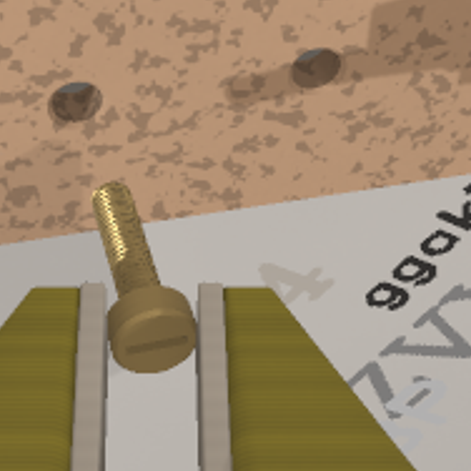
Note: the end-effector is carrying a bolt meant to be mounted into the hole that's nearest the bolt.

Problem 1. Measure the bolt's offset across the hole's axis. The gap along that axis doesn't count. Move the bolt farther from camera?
No
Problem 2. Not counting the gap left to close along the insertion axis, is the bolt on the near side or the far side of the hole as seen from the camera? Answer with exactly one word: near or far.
far
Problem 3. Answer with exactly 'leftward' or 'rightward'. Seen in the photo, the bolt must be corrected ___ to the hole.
leftward
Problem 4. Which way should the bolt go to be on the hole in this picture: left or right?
left
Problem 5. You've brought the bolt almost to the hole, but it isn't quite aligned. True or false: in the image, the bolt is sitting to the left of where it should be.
False
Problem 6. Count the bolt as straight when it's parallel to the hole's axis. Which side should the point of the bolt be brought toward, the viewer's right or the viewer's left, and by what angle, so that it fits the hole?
The viewer's right, 3°
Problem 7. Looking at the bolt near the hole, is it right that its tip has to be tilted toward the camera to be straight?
Yes
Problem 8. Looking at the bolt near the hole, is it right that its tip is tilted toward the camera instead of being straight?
No
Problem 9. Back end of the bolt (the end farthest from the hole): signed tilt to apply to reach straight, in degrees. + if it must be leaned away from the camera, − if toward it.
6°
